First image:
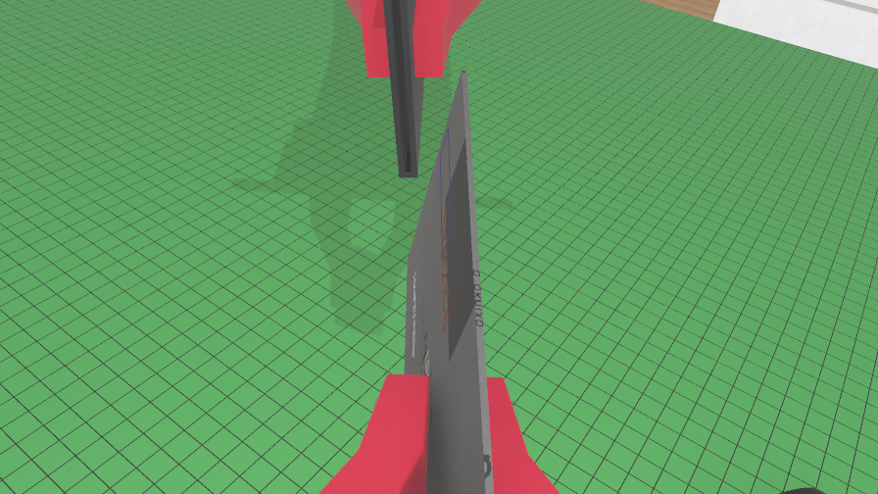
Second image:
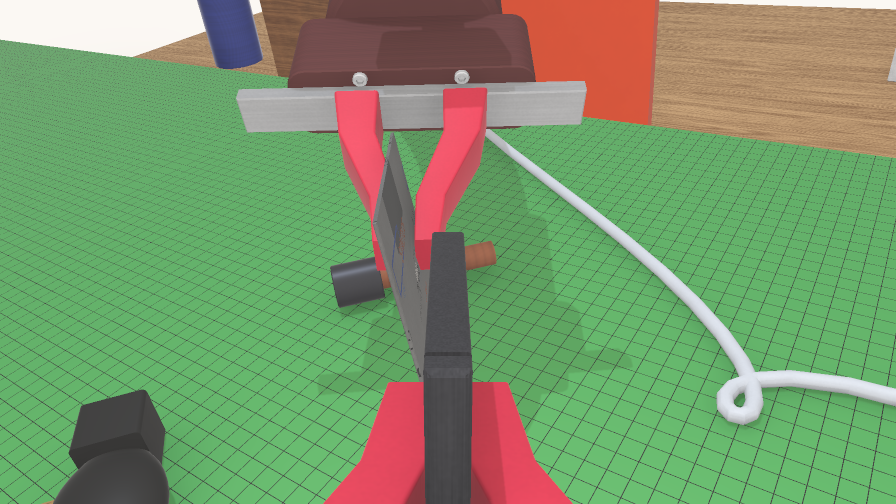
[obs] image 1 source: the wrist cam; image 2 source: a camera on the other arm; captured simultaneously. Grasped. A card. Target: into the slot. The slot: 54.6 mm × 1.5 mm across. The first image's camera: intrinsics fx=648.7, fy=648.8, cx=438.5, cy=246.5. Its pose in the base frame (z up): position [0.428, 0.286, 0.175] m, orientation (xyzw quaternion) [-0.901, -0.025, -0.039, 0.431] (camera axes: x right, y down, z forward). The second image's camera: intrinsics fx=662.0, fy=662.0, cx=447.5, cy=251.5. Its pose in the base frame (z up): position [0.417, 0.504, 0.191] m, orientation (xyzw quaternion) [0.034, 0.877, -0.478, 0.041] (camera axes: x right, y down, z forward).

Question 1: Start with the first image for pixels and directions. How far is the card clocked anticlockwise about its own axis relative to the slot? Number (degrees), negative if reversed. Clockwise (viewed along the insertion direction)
-13
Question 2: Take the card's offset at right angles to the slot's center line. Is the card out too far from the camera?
Yes
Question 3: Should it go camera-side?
Yes.
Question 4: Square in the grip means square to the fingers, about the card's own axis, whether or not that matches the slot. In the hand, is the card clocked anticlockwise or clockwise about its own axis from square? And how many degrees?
12 deg clockwise
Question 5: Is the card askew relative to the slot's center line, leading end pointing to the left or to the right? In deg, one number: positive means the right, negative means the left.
-2
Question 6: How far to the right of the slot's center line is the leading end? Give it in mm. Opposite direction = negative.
8.3
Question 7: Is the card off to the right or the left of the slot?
It's off to the right.
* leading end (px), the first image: (432, 178)
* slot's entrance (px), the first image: (401, 84)
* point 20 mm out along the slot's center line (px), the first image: (395, 143)
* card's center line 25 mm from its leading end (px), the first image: (433, 275)
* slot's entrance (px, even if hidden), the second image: (448, 394)
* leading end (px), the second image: (410, 343)
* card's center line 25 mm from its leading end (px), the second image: (411, 291)
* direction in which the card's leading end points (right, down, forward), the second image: [0.04, 0.37, -0.93]
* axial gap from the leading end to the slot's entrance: 25.6 mm
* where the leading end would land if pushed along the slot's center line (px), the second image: (402, 418)
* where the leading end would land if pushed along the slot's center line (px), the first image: (436, 101)
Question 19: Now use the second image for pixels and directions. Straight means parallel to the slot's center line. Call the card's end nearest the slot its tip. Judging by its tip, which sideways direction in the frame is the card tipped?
Right
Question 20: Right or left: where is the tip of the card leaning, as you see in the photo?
right
